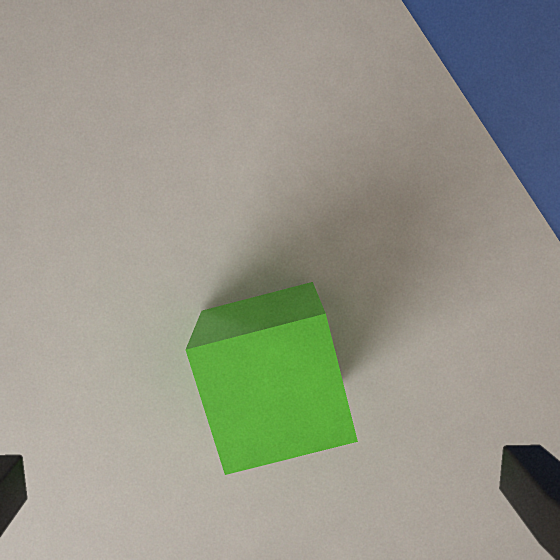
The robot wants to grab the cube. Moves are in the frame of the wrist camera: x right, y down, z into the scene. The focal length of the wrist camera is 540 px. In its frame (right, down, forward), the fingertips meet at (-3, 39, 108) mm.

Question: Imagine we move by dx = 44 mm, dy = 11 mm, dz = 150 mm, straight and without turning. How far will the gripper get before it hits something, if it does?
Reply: About 106 mm

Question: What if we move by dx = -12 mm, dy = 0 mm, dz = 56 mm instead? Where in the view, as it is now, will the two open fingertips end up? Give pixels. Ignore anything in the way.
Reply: (72, 409) and (385, 404)
